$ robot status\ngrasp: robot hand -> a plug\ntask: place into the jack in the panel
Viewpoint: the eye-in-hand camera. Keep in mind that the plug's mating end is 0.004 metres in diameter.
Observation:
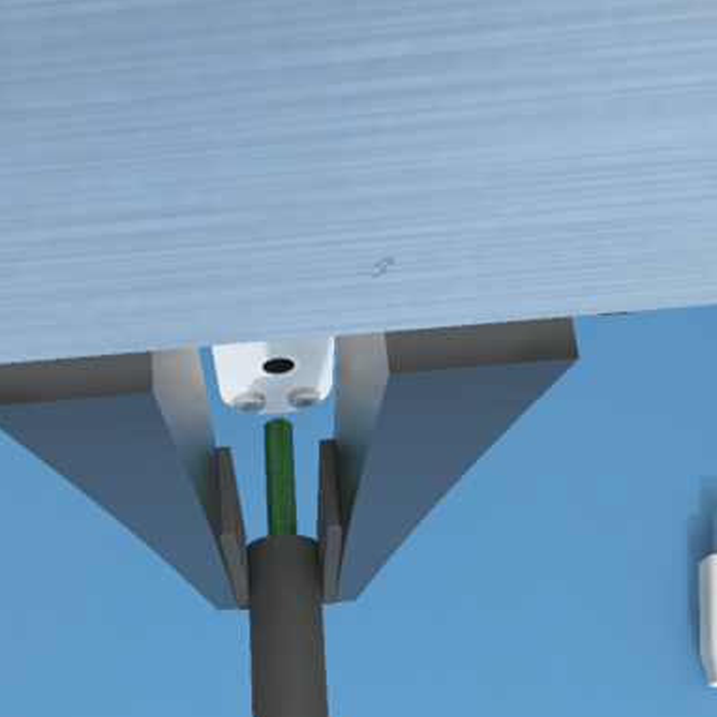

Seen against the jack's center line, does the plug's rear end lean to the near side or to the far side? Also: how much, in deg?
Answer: Near side, 1 degree

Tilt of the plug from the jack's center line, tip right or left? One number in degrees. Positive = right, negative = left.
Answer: 2

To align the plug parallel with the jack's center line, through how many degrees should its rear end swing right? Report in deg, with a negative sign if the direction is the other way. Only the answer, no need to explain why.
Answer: 2
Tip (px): (277, 422)
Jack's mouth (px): (278, 366)
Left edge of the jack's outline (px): (261, 367)
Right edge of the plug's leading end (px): (287, 421)
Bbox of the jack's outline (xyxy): [261, 357, 294, 374]
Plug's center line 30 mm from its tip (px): (286, 635)
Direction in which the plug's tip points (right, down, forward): [-0.03, -0.95, 0.31]
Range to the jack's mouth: 13.8 cm

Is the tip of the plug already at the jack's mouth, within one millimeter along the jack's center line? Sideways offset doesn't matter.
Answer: No
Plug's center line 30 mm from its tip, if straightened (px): (293, 635)
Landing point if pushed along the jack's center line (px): (273, 365)
